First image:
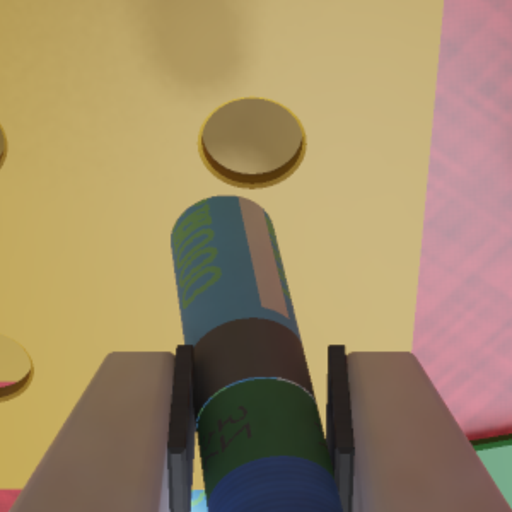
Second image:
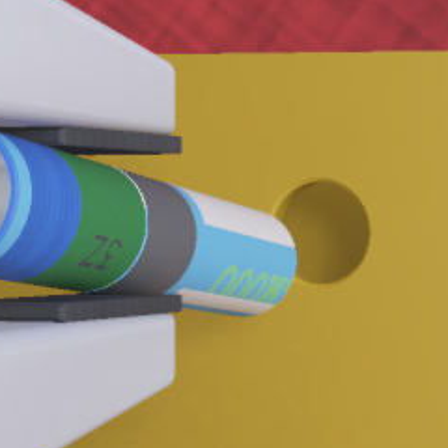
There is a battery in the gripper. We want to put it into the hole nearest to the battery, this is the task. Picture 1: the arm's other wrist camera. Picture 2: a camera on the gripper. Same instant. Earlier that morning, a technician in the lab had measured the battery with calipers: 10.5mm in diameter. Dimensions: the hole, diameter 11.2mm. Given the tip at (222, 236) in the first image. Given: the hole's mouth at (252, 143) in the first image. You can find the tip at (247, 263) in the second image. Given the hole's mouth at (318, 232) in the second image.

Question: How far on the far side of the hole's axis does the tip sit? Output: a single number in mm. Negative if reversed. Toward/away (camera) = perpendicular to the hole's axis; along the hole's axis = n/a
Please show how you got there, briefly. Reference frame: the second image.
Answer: The second image: tip at (247, 263), hole at (318, 232)
The first image: tip at (222, 236), hole at (252, 143)
Let g be the gap along the axis, d the offset away from the second image's camera, and s the offset downward in the second image
s ≈ 2.9 mm
In the second image it looks 6.7 mm out along the axis: 0.42 g + 0.91 d - 0.02 s = 6.7
In the first image it looks 9.2 mm out along the axis: 0.54 g - 0.84 d + 0.04 s = 9.2
Solving: g = 16.5 mm, d = -0.2 mm
Answer: -0.2

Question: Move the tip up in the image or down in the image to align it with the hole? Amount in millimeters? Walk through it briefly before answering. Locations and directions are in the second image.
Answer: Tip at (247, 263), hole at (318, 232)
Gap along the axis ≈ 16.6 mm
Pushed straight in, it lands at (321, 259)
Its miss has a component of 27.0 px down in the image
Scale that way ≈ 9.21 px/mm
Offset = 27.0 / 9.21 = 2.9 mm
Answer: up, 2.9 mm

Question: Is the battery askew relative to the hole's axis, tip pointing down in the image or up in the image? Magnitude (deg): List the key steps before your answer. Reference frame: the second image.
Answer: Tip at (247, 263)
30 mm back along its center line: (66, 222)
If it were straight, that would be at (64, 273)
The difference has a component of 51.2 px up in the image
At about 12.74 px/mm, that's 51.2 / 12.74 = 4.0 mm
Its rear end leans asin(4.0 / 30) = 8° that way, so its tip points down in the image
Answer: down, 8°
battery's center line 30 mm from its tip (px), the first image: (262, 447)
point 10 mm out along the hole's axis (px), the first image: (251, 195)
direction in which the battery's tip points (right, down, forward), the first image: [-0.13, -0.58, 0.81]
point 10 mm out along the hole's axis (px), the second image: (275, 233)
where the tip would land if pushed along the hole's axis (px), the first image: (225, 146)
